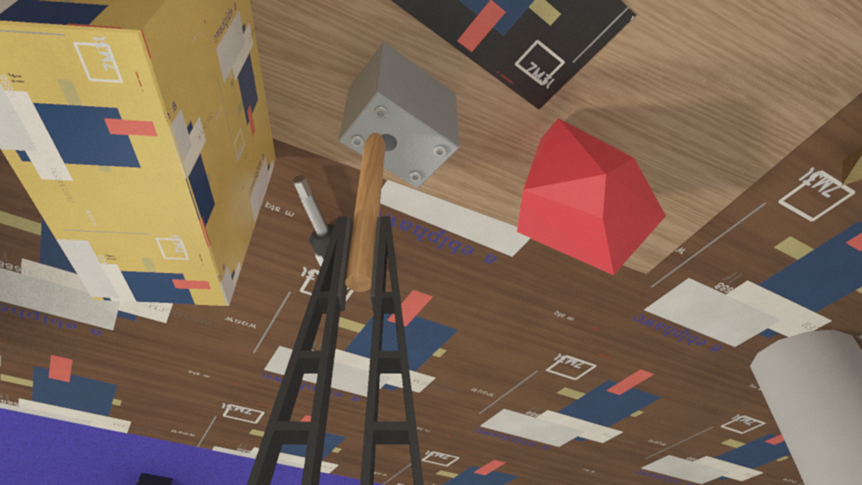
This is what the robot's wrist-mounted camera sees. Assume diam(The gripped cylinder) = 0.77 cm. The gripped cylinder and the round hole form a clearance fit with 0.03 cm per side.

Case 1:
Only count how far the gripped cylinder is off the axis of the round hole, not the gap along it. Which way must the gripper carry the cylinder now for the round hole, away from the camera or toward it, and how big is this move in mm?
Away from the camera, 7 mm.
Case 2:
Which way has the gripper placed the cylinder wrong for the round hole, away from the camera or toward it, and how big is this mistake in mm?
Toward the camera, 7 mm.
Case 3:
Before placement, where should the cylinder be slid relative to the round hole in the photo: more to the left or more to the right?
It should be slid more to the right.
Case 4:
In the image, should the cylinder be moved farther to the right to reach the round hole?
Yes
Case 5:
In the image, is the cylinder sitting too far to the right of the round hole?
No
